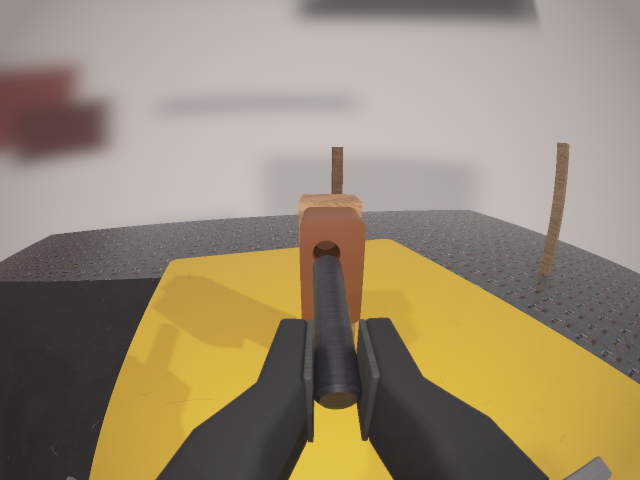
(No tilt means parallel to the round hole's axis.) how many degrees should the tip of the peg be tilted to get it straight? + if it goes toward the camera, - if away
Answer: -11°

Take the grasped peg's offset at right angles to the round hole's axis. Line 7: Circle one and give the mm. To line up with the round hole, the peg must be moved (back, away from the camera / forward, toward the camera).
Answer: Forward, toward the camera, 1.0 mm

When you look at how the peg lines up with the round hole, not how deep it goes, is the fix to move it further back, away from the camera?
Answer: No
